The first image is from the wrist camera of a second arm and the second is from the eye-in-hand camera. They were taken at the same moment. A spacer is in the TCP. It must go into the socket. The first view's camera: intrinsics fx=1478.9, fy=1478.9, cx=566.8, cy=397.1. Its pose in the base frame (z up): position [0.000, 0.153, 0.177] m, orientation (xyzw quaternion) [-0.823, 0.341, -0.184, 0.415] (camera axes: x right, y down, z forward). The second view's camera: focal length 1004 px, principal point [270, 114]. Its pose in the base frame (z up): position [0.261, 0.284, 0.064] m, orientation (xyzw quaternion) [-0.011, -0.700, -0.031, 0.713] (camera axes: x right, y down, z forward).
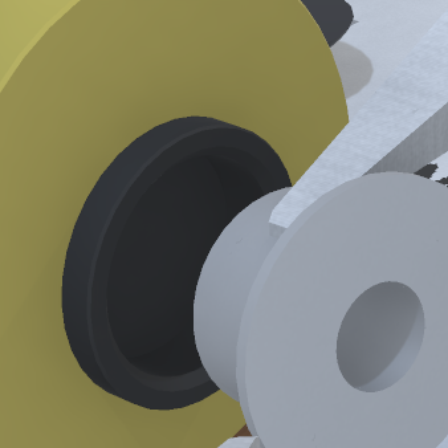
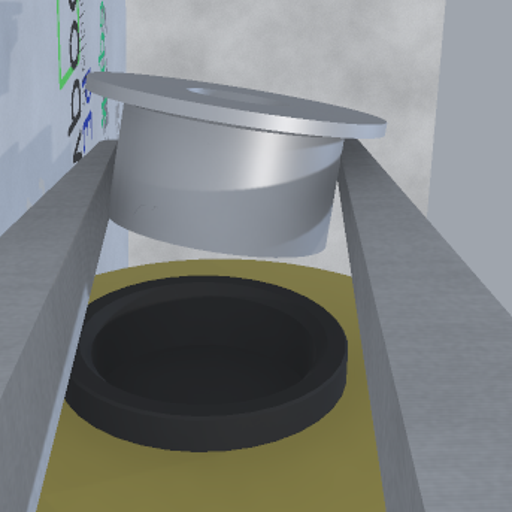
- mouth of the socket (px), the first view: [202, 271]
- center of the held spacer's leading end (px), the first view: [291, 299]
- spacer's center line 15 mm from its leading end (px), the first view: [356, 326]
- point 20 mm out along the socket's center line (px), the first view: [303, 309]
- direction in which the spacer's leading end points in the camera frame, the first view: [-0.73, -0.30, 0.61]
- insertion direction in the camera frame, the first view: [-0.85, -0.32, 0.42]
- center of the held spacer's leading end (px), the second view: [217, 227]
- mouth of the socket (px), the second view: [204, 336]
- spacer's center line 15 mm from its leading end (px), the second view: [232, 132]
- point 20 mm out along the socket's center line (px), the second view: [206, 219]
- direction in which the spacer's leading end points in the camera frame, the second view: [-0.16, 0.98, 0.09]
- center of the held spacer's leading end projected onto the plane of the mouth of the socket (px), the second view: [215, 334]
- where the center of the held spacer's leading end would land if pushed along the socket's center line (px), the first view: [198, 263]
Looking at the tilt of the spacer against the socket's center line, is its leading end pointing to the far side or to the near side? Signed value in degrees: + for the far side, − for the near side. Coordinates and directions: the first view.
13
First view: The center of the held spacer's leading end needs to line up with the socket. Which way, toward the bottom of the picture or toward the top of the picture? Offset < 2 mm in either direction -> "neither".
neither
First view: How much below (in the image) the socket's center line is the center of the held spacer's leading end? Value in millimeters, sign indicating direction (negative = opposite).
-1
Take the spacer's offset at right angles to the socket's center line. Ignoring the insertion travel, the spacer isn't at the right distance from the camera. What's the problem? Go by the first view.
It's too close to the camera.
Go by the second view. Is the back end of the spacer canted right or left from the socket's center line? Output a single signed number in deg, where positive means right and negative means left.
8
